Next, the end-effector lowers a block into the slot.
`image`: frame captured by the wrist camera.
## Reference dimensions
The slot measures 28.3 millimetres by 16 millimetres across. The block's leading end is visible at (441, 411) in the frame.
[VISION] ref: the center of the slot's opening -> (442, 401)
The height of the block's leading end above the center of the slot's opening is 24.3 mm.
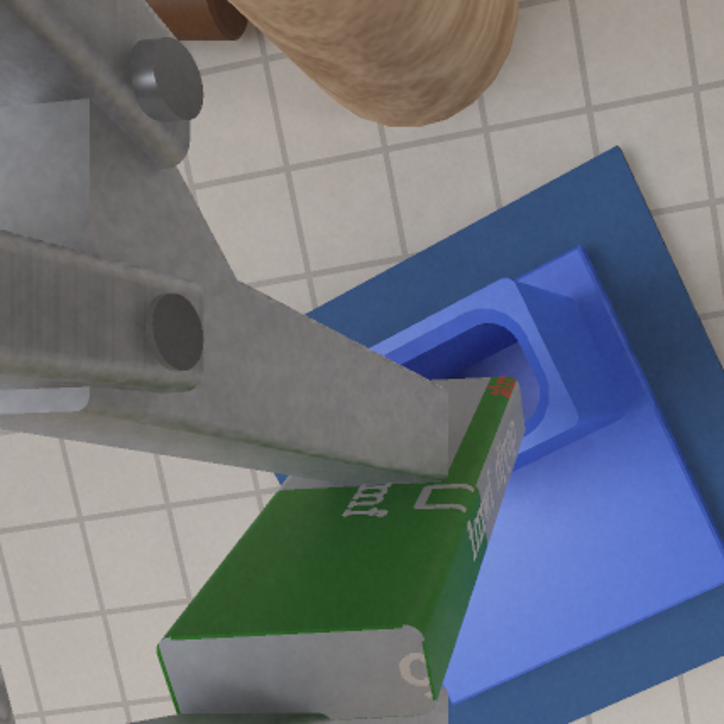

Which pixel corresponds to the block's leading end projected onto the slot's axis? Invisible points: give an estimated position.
(375, 405)
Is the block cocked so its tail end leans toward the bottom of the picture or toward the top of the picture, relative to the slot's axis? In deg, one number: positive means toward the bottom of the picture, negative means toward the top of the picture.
19
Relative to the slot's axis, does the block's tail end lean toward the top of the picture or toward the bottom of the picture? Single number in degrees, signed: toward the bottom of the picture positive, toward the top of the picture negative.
19
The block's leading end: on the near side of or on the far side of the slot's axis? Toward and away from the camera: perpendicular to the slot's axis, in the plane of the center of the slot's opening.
near side
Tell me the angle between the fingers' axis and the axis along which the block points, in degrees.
31
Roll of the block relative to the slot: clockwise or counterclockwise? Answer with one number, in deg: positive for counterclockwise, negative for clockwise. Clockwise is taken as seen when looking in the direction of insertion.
-24
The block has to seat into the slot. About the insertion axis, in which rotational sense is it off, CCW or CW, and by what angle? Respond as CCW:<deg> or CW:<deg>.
CW:24
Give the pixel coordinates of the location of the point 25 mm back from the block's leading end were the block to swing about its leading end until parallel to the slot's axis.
(357, 417)
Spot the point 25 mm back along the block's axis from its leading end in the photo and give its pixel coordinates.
(399, 490)
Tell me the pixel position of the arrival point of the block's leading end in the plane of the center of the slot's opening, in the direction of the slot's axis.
(499, 407)
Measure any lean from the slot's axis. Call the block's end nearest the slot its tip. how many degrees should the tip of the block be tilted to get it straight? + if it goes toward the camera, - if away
+8°
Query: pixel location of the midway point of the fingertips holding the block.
(391, 584)
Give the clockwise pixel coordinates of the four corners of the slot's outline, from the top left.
(339, 393), (499, 310), (548, 409), (387, 489)
